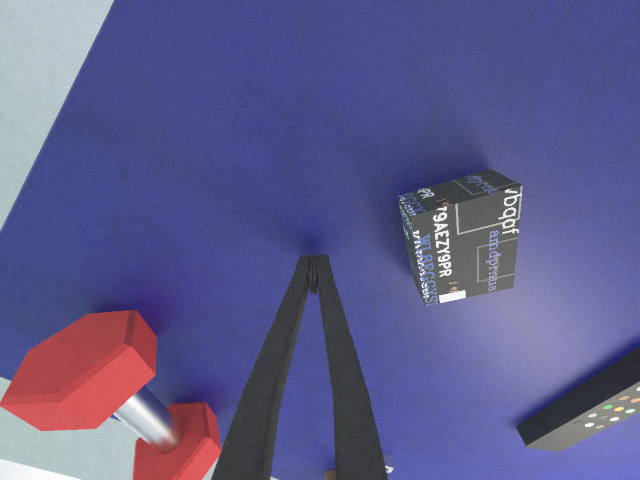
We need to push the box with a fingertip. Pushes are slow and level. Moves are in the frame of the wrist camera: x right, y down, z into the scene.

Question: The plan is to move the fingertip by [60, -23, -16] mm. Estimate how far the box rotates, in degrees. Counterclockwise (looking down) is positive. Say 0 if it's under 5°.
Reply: -23

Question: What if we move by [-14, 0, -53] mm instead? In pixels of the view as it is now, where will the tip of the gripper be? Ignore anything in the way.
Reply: [277, 272]

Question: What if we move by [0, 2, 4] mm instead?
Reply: [314, 264]
